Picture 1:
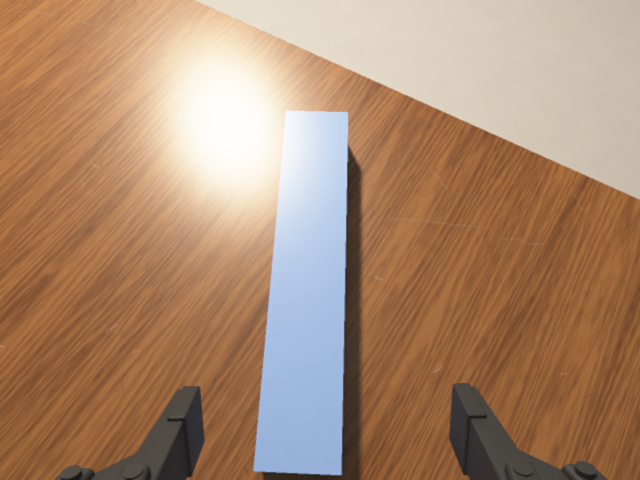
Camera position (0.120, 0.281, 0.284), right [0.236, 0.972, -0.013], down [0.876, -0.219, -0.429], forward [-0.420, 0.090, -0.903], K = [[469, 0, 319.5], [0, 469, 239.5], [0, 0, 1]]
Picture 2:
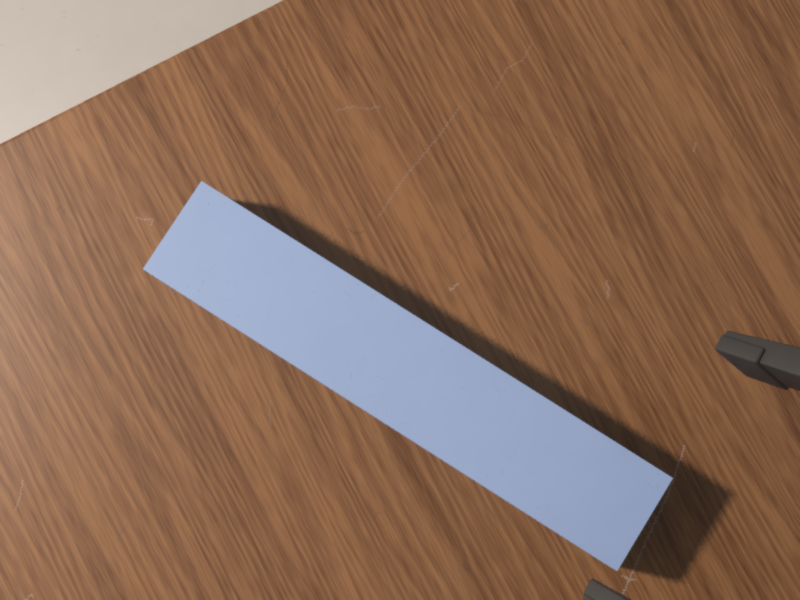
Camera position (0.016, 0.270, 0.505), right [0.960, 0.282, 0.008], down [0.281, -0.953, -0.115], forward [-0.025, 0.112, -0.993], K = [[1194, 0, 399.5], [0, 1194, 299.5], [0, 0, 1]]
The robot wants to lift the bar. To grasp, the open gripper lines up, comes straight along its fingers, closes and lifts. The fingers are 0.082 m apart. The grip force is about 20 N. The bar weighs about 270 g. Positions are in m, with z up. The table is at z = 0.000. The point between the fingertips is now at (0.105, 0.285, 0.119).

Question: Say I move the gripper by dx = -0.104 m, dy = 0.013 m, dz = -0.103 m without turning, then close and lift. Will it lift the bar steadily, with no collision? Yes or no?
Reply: Yes
